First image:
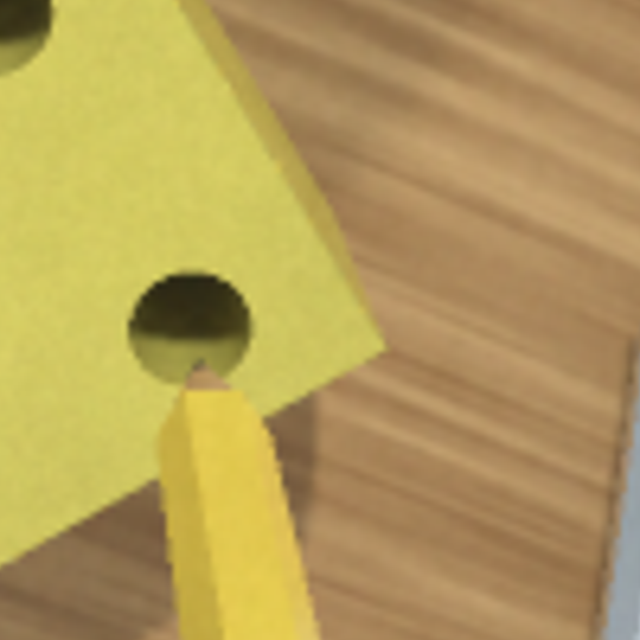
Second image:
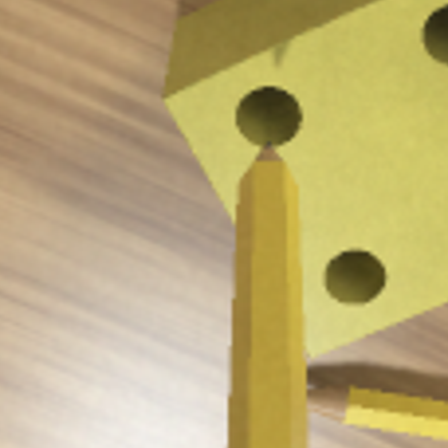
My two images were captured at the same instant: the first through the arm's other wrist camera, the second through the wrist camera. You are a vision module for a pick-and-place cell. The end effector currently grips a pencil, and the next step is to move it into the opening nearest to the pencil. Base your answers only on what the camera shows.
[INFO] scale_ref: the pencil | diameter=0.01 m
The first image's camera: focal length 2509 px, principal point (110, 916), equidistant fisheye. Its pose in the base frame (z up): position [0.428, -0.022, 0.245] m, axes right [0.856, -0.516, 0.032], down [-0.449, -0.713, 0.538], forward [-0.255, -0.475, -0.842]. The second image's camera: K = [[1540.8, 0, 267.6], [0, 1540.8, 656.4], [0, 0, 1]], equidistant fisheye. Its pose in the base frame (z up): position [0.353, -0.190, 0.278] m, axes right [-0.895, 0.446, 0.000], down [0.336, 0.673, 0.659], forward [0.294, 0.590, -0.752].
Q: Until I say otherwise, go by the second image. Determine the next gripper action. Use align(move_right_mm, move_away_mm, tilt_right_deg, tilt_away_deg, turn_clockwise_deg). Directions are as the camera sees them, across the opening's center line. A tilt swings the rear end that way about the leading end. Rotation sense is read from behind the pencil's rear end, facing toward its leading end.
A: align(0.2, -0.6, 0, 0, 0)
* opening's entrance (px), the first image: (190, 329)
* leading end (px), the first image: (199, 366)
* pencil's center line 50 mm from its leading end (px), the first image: (242, 594)
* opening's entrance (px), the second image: (268, 117)
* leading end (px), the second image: (267, 144)
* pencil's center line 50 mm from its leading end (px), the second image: (268, 272)
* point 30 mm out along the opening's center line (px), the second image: (268, 182)
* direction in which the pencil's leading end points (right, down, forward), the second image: [0.00, -0.66, 0.75]
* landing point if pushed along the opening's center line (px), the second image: (267, 120)
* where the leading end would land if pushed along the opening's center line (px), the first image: (191, 324)
